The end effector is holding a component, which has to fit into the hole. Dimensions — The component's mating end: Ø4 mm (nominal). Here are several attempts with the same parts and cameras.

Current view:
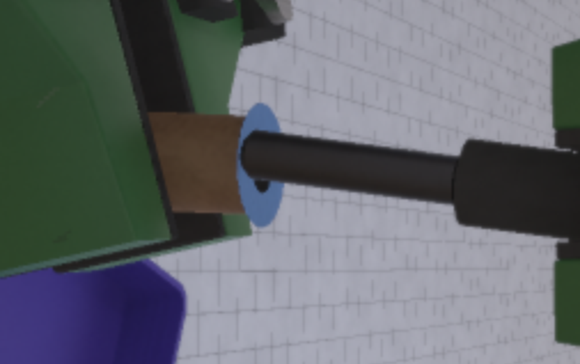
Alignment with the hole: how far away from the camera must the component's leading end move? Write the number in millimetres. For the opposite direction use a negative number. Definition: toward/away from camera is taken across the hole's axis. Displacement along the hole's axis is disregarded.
7
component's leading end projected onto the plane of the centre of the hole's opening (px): (228, 152)

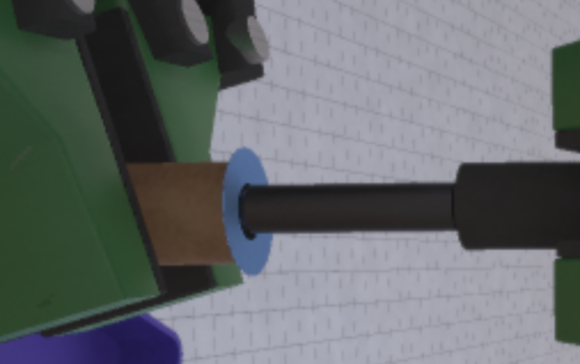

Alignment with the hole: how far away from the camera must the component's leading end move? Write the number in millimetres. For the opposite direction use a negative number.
2
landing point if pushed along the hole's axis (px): (238, 209)

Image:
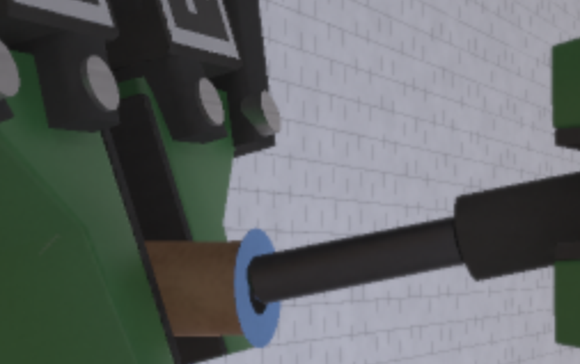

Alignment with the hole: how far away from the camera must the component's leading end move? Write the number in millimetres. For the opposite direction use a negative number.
11
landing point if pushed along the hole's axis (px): (207, 281)

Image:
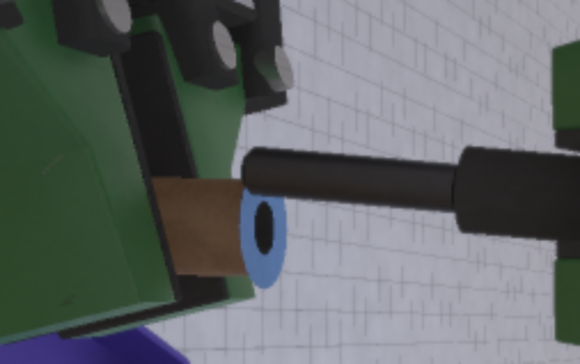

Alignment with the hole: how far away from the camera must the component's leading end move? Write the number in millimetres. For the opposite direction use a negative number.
8
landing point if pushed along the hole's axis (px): (225, 170)

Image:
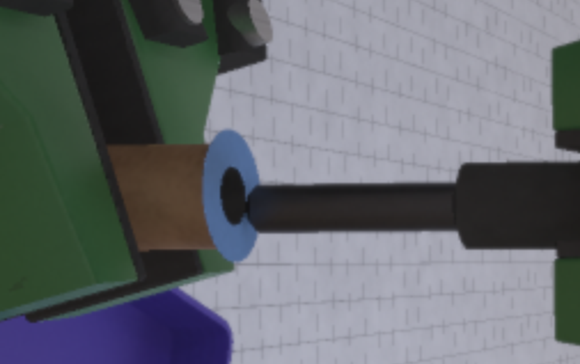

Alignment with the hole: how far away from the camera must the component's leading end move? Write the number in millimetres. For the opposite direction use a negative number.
-3
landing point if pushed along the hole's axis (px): (247, 209)

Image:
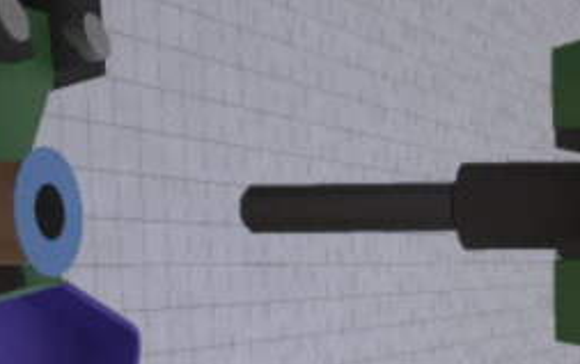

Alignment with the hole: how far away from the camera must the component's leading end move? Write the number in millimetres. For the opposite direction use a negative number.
0
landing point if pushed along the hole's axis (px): (49, 212)

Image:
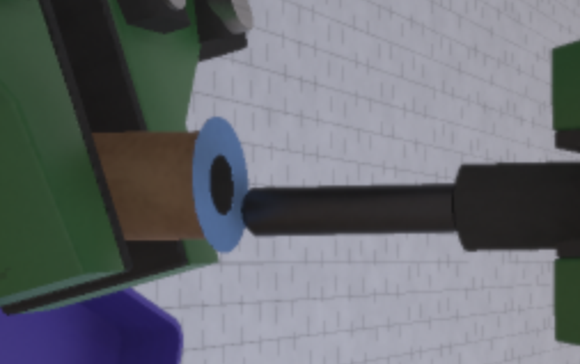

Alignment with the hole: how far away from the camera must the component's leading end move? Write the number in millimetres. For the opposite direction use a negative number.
-5
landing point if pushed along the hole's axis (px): (246, 212)

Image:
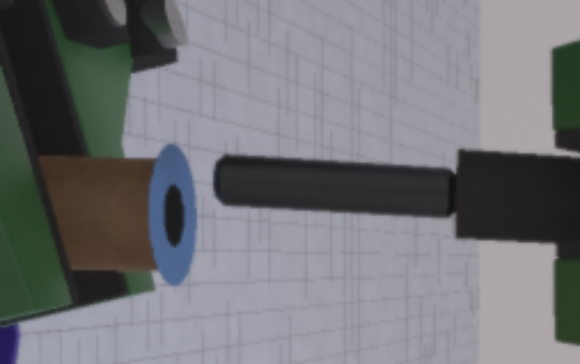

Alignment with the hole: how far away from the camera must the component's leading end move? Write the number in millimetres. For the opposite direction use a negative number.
-2
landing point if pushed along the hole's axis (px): (183, 178)
